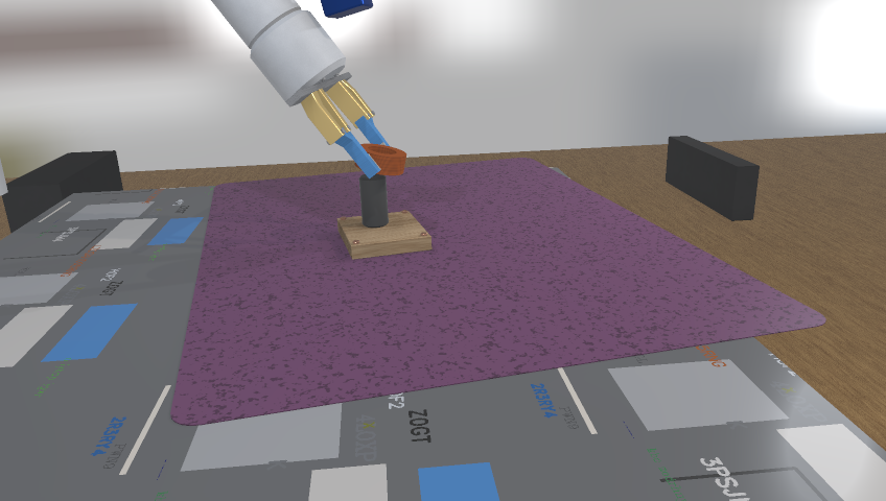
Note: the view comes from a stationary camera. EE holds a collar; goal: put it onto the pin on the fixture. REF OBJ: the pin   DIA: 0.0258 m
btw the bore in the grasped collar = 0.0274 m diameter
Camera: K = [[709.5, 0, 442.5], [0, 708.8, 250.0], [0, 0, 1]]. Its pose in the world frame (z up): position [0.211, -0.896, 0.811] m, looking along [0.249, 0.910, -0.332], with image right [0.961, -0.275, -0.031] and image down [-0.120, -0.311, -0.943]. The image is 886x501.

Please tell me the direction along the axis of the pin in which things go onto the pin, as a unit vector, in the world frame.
[0.00, 0.00, -1.00]
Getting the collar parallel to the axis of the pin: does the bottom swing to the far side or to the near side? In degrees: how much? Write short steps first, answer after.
If it were straight, the collar would be seen about 77° from end-on
It's seen about 76° from end-on
Its upper end leans 77 - 76 = 1° to the near side, so its bottom points to the far side
Answer: Near side, 1°
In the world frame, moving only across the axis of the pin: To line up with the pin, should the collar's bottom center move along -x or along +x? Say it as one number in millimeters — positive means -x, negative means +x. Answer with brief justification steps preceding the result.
Move right ≈ -7.1 mm, along [0.98, -0.17, 0.00]
Move to the far side ≈ 1.7 mm, along [0.17, 0.98, 0.00]
x: -7.1 × 0.98 + 1.7 × 0.17 = -6.7 mm
Answer: 6.7
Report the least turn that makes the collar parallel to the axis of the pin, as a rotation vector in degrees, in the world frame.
[-4, -12, 0]
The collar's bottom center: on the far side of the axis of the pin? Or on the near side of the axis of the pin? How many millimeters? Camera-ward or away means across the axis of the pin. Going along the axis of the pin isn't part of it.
Unclear from this view: probably between 12.0 mm to the near side and 6.0 mm to the far side. A closer look or another angle would help.
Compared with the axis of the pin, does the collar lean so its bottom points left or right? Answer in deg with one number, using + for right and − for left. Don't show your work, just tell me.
-12
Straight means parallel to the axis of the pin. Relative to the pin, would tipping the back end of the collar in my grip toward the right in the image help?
No
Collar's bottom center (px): (379, 168)
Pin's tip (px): (372, 175)
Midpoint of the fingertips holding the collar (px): (383, 166)
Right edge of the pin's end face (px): (383, 175)
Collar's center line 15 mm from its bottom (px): (381, 153)
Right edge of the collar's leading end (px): (403, 172)
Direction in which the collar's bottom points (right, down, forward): [-0.18, 0.92, 0.33]
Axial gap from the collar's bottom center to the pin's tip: 7.0 mm
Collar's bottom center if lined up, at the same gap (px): (371, 168)
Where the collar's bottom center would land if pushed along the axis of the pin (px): (379, 175)
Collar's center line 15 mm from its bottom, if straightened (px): (378, 152)
